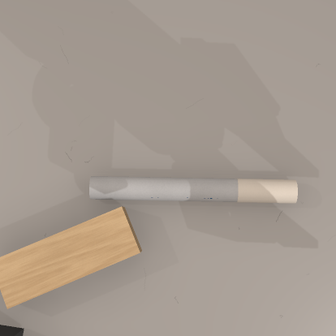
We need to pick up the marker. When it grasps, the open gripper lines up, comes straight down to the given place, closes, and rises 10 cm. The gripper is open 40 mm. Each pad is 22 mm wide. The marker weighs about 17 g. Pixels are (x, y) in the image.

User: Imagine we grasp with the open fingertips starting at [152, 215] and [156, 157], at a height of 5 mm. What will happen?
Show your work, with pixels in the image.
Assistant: Way in: clear.
The fingers overlap it by 11 mm from their tips.
Width at the pads: 15 mm
Once gripped, the pads press on it head-on.
Weight: about 17 g
Center of mass: [193, 189], 27 mm horizontally from the middle of where it's gripped
The pads can hold that.
Answer: It's held firmly, and lifts cleanly.
